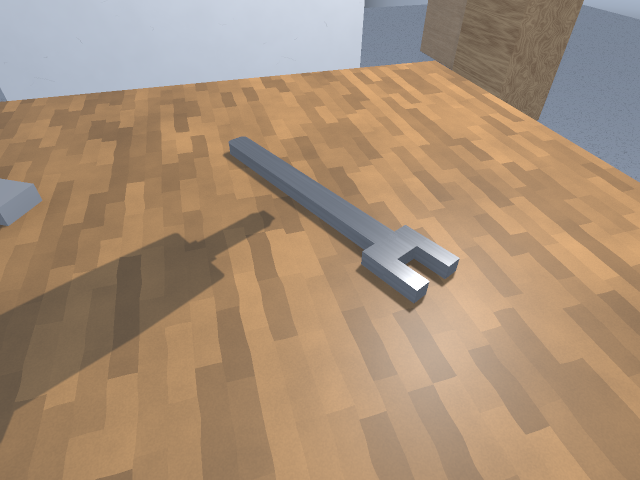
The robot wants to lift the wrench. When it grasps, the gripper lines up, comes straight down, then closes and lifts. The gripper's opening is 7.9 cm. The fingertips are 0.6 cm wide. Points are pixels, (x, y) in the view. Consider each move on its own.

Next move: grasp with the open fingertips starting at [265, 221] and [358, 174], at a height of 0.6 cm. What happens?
It's held firmly, and lifts cleanly.

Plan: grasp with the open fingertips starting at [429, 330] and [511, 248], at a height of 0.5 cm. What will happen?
The fingers miss it, and close on air.

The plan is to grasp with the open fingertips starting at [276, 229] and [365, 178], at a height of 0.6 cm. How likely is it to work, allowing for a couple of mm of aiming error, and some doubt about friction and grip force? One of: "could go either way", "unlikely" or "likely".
likely

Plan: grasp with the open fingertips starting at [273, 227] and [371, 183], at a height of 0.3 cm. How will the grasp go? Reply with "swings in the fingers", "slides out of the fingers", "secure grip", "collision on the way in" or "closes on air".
secure grip

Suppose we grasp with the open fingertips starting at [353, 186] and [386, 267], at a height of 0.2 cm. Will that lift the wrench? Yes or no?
No

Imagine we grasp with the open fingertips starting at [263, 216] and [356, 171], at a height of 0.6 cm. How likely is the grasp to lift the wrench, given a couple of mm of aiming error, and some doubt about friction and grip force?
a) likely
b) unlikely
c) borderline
a
